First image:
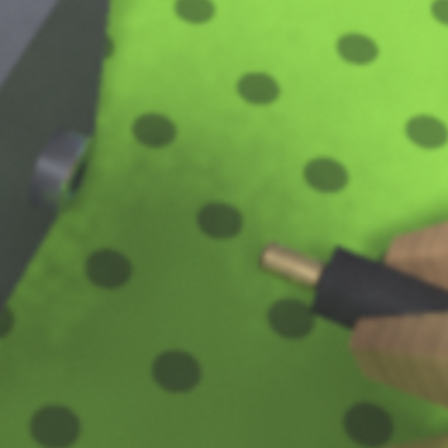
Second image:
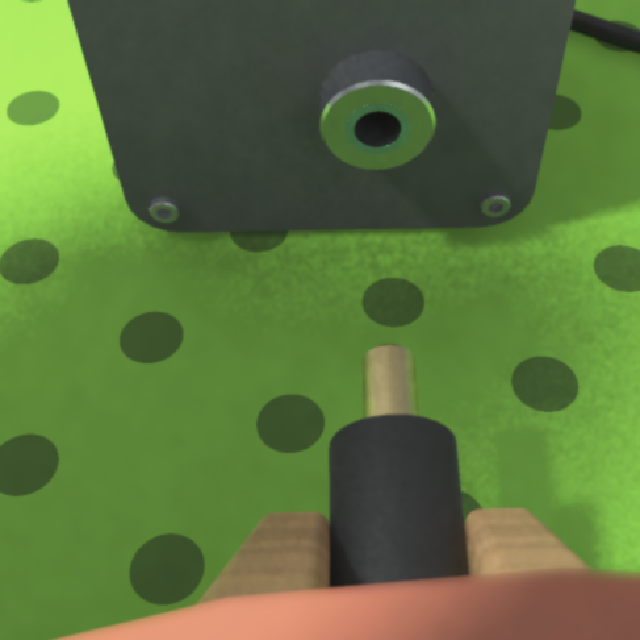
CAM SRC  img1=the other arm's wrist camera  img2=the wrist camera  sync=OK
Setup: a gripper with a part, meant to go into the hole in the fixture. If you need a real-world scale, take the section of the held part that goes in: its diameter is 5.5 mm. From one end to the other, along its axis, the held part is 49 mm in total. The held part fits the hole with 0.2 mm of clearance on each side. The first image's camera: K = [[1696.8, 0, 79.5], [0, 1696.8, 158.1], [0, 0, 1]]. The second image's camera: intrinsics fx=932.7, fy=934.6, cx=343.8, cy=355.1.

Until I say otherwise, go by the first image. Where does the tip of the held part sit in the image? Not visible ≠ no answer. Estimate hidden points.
(262, 253)
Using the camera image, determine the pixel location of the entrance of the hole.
(77, 178)
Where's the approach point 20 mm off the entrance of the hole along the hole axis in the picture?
(184, 222)
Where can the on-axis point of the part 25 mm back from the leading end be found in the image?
(402, 311)
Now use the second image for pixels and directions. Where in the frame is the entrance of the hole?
(377, 129)
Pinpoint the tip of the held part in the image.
(388, 354)
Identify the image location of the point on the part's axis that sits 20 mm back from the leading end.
(396, 533)
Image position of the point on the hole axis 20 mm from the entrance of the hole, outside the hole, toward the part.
(383, 250)
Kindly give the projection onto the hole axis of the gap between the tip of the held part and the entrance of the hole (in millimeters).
34.2 mm
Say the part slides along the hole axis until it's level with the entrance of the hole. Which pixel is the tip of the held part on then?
(377, 128)
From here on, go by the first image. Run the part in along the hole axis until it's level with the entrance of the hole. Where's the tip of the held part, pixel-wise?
(77, 178)
